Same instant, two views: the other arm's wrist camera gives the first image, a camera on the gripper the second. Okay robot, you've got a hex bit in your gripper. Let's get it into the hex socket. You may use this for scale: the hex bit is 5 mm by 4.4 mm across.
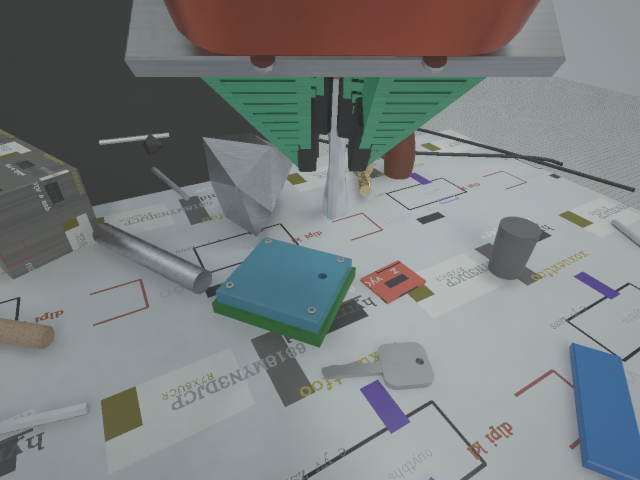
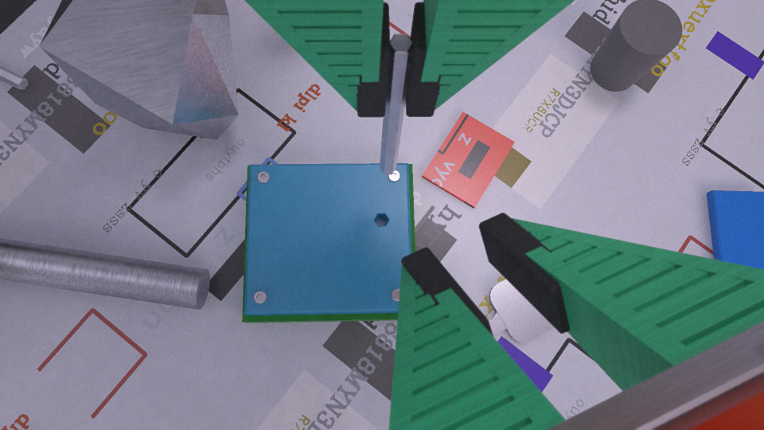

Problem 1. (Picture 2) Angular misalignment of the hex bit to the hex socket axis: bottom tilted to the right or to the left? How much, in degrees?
0°
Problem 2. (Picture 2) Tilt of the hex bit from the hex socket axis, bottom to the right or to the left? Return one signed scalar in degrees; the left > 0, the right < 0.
0
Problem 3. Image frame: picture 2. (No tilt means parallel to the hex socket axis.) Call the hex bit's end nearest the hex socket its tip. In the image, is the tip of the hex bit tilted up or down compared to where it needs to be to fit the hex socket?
down
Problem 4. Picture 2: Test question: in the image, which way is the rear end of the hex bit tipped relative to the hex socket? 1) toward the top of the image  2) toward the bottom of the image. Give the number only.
1
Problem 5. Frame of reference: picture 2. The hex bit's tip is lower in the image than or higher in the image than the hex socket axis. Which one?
Higher
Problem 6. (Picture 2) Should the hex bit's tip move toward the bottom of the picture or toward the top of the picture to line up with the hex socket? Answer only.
Down
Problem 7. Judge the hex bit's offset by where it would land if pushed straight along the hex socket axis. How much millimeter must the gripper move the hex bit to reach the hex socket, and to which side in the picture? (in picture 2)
1 mm to the left
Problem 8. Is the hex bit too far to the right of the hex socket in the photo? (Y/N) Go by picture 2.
Y
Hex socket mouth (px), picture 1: (322, 275)
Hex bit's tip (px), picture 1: (331, 218)
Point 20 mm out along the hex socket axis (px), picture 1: (323, 247)
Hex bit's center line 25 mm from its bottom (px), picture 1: (333, 173)
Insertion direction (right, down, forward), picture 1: [-0.02, 0.81, 0.58]
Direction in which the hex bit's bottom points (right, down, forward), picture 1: [-0.03, 0.84, 0.55]
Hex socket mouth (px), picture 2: (381, 219)
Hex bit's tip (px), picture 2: (387, 168)
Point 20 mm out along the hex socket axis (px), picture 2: (383, 205)
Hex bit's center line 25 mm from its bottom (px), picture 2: (391, 134)
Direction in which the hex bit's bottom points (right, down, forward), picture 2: [-0.03, 0.27, 0.96]
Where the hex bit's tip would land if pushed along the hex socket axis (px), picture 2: (383, 197)
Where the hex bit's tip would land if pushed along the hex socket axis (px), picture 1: (329, 267)
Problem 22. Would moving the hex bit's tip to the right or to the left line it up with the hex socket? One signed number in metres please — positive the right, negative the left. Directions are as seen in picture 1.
-0.004
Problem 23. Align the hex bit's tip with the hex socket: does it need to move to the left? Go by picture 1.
Yes
